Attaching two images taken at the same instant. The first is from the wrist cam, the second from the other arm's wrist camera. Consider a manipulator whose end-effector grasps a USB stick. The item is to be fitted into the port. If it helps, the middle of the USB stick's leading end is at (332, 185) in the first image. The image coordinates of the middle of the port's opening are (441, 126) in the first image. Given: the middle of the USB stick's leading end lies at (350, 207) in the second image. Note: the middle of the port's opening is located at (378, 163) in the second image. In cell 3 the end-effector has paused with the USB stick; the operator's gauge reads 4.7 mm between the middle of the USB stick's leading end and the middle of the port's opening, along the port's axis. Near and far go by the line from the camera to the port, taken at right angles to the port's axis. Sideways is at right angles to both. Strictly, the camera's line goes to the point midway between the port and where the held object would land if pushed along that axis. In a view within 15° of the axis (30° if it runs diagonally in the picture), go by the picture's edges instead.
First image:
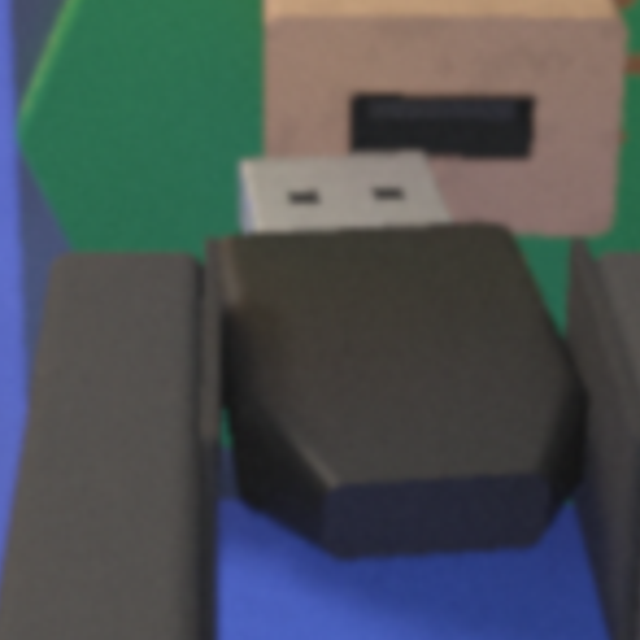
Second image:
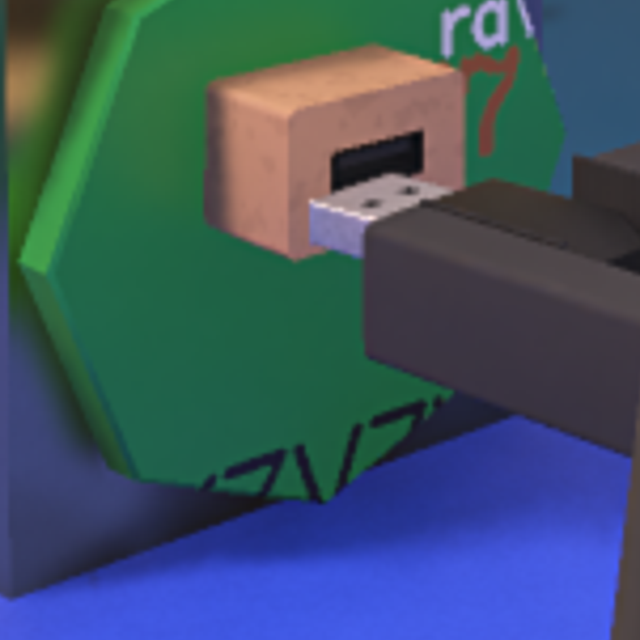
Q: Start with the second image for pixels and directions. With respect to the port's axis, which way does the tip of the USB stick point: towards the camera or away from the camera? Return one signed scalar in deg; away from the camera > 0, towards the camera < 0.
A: -6
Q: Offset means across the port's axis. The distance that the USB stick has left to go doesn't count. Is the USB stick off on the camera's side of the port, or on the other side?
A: the camera's side
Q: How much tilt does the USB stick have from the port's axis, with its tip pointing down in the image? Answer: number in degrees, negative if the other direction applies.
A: 4
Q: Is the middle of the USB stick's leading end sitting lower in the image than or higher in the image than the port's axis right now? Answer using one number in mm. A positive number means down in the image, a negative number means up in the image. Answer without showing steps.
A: 5.2
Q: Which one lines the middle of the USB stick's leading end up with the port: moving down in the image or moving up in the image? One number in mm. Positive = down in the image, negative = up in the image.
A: -5.2
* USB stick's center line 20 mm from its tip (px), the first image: (383, 350)
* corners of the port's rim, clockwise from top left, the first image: (349, 92), (537, 93), (533, 160), (347, 158)
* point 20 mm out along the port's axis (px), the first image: (467, 280)
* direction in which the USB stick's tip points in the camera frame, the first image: [-0.10, -0.35, 0.93]
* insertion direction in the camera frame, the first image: [0.02, -0.36, 0.93]
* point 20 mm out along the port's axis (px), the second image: (503, 207)
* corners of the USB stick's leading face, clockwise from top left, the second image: (308, 200), (391, 172), (391, 214), (307, 243)
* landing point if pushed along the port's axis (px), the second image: (322, 196)
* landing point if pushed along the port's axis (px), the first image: (330, 152)
